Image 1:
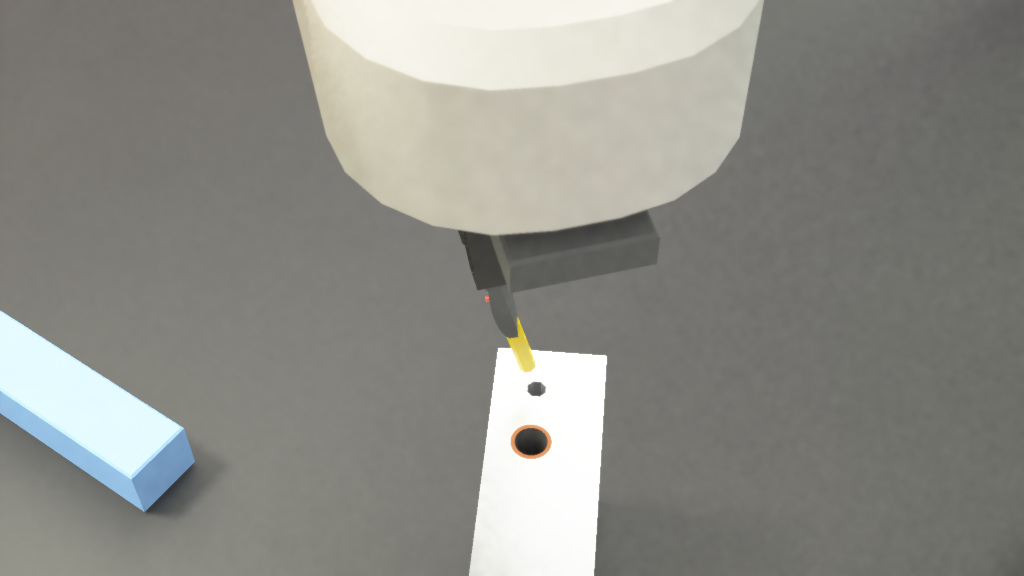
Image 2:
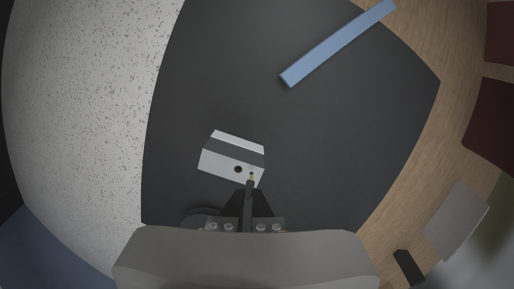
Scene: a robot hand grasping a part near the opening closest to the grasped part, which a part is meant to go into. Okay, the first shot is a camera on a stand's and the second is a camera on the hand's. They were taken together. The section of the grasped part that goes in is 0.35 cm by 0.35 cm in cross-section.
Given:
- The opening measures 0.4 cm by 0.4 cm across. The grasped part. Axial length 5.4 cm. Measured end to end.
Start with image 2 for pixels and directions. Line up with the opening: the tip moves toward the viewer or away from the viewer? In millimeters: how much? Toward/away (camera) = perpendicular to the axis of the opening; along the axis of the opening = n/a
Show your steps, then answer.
Image 2: tip at [251, 176], opening at [251, 173]
Image 1: tip at [527, 365], opening at [536, 388]
Let g be the gap along the axis, d the offset away from image 2's camera, and s the offset to the right in image 2
s ≈ 0.5 mm
In image 2 it looks 2.4 mm out along the axis: 0.5 g + 0.86 d = 2.4
In image 1 it looks -2.0 mm across the axis (right is positive): 0.97 d - 0.23 s = -2.0
Solving: g = 8.1 mm, d = -1.9 mm
=> Away, 1.9 mm
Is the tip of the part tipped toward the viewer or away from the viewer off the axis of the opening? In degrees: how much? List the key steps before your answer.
If it were straight, the part would be seen about 31° from end-on
It's seen about 18° from end-on
Its back end leans 31 - 18 = 13° toward the viewer, so its tip points away from the viewer
=> Away, 13°
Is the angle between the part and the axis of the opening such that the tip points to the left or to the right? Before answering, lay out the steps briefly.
Tip at [251, 176]
50 mm back along its center line: [247, 197]
If it were straight, that would be at [250, 210]
The difference has a component of 3.3 px to the left
At about 1.4 px/mm, that's 3.3 / 1.4 = 2.4 mm
Its back end leans asin(2.4 / 50) = 3° that way, so its tip points to the right
=> Right
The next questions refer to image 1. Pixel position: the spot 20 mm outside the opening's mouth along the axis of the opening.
[538, 331]
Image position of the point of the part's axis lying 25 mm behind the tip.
[501, 300]
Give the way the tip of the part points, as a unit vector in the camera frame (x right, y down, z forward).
[0.22, 0.57, 0.79]
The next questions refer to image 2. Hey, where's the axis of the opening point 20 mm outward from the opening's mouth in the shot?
[250, 184]
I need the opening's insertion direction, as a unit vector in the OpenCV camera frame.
[0.00, -0.36, 0.93]
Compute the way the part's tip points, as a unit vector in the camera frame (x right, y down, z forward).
[0.03, -0.13, 0.99]
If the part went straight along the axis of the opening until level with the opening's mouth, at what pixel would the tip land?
[252, 171]
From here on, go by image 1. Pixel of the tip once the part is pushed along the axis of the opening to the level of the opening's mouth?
[527, 388]
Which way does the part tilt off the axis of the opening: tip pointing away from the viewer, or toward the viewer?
Away
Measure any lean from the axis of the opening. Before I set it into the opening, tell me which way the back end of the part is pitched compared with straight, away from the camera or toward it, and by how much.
Toward the camera by 6°
